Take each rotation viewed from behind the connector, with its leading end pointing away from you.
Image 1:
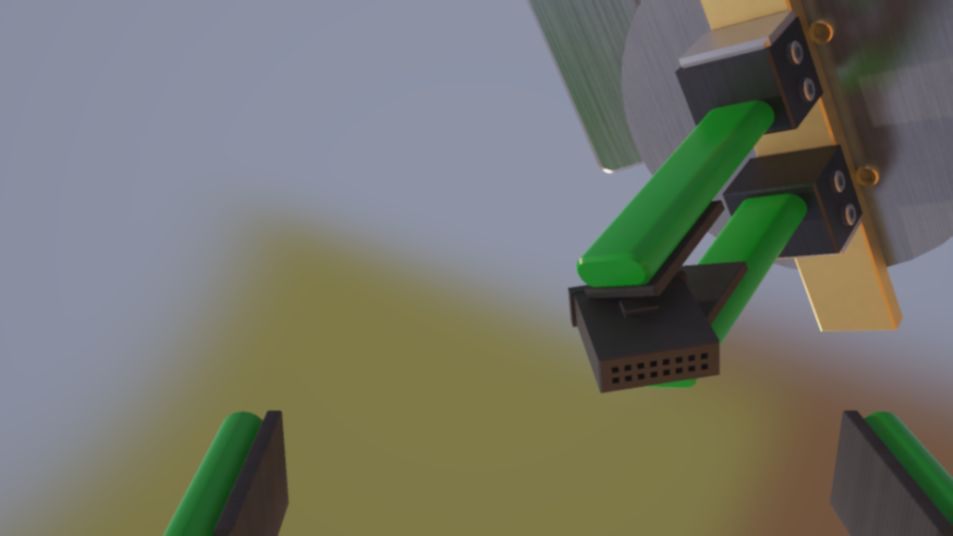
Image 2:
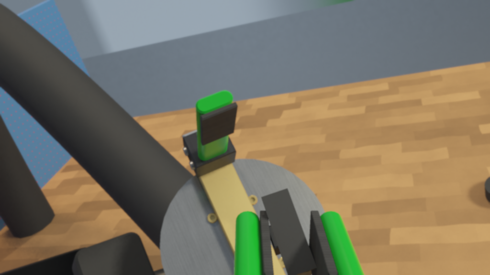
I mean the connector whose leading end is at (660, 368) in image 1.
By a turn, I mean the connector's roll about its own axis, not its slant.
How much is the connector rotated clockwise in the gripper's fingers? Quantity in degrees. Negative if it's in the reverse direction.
-18
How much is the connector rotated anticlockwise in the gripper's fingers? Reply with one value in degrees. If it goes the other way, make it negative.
18
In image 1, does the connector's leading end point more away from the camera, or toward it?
toward
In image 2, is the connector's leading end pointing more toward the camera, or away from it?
away
